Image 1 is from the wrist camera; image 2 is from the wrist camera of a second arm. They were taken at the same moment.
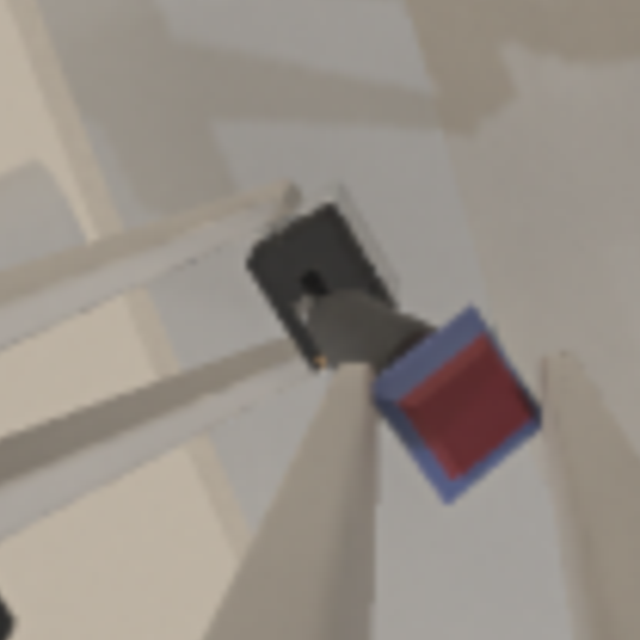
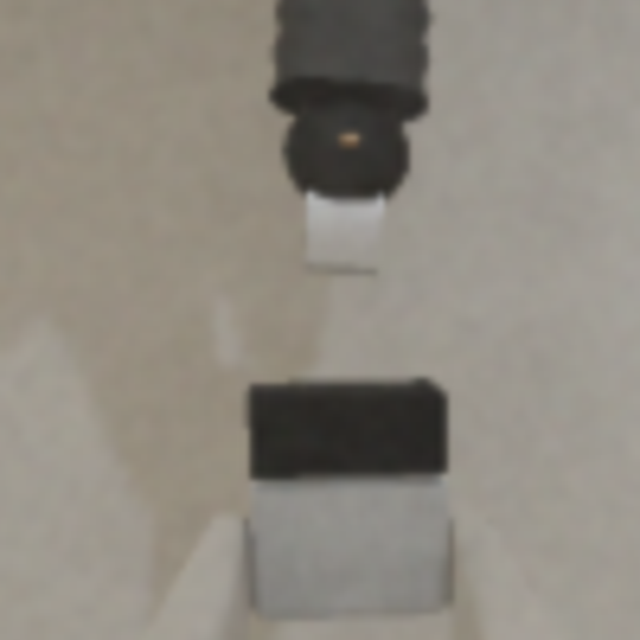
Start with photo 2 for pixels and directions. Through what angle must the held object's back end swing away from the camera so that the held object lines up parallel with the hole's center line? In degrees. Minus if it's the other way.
-24

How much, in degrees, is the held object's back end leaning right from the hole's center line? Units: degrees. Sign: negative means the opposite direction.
3
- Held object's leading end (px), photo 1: (314, 323)
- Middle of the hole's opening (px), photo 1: (320, 296)
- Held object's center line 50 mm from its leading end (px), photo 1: (453, 402)
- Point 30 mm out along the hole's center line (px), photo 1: (302, 367)
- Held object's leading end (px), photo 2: (341, 270)
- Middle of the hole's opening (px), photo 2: (344, 386)
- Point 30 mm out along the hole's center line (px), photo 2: (338, 106)
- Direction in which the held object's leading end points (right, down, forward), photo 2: [-0.03, 0.94, -0.33]
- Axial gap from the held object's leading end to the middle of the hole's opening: 12.5 mm
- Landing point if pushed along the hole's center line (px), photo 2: (344, 386)
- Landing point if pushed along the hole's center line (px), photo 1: (321, 295)
